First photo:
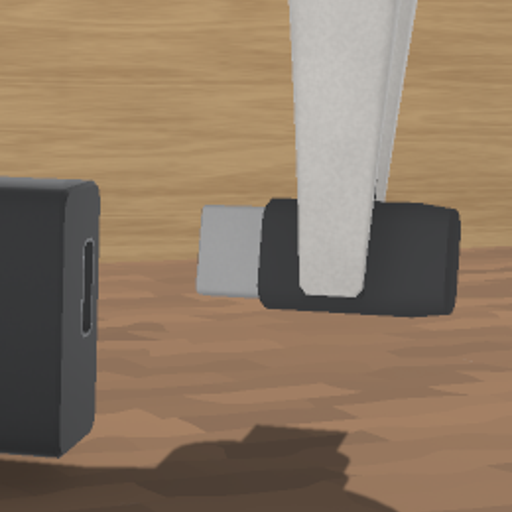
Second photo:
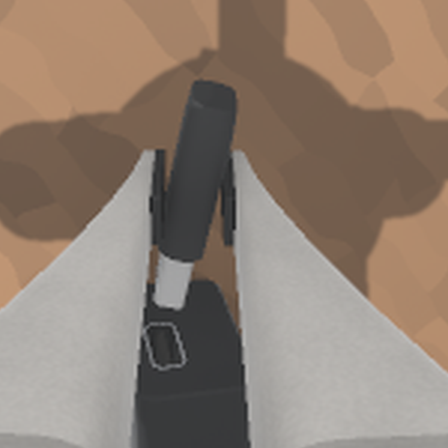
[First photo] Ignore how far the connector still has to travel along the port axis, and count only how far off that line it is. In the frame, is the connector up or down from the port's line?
It's up from the line in the frame.
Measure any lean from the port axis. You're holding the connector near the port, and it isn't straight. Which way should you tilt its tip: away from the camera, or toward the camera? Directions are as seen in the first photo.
toward
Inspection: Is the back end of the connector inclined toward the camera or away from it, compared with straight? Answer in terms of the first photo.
The back end is inclined 12° toward the camera.
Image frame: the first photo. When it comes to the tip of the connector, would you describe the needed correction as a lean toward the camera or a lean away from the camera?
Toward
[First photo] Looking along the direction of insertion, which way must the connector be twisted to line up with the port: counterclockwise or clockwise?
counterclockwise
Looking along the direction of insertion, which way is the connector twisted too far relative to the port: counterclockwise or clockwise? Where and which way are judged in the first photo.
clockwise
